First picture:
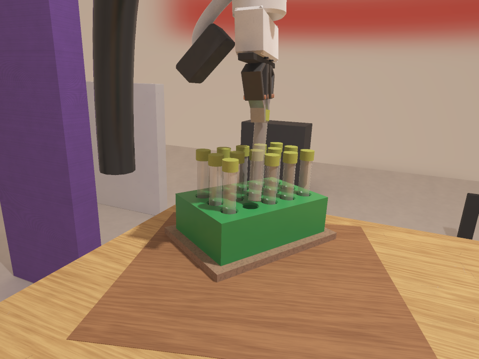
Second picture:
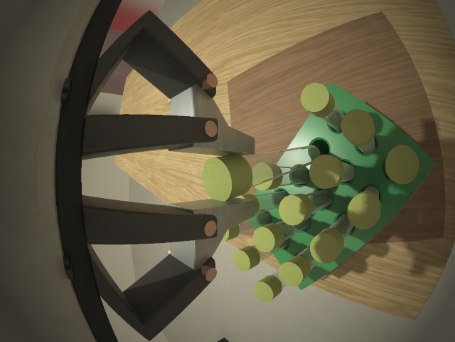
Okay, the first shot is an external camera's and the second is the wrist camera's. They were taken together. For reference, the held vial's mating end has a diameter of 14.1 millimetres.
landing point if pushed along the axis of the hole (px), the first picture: [254, 205]
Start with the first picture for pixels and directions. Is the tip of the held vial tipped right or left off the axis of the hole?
left
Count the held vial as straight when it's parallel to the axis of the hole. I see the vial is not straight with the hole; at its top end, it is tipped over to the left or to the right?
It is tipped to the right.
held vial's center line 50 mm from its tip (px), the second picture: [282, 162]
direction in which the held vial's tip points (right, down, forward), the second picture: [0.72, -0.17, 0.68]
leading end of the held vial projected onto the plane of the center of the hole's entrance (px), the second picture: [314, 154]
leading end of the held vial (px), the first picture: [254, 200]
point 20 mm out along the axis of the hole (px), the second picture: [310, 146]
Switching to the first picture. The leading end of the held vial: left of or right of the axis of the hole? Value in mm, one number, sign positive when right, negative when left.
+4.5
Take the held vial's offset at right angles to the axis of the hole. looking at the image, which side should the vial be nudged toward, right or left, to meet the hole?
left
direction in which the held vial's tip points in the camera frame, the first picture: [-0.08, 0.99, 0.11]
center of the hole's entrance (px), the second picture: [318, 149]
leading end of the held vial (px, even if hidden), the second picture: [312, 154]
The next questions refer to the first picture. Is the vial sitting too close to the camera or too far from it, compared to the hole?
Too far
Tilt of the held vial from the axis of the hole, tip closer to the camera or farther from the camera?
closer
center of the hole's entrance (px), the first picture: [250, 205]
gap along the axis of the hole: 5.3 mm
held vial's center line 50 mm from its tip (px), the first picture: [258, 156]
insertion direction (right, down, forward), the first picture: [-0.03, 0.96, 0.28]
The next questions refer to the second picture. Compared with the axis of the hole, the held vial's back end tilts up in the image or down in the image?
down
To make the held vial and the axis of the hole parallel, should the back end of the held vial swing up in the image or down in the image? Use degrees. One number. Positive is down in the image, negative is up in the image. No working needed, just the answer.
-10
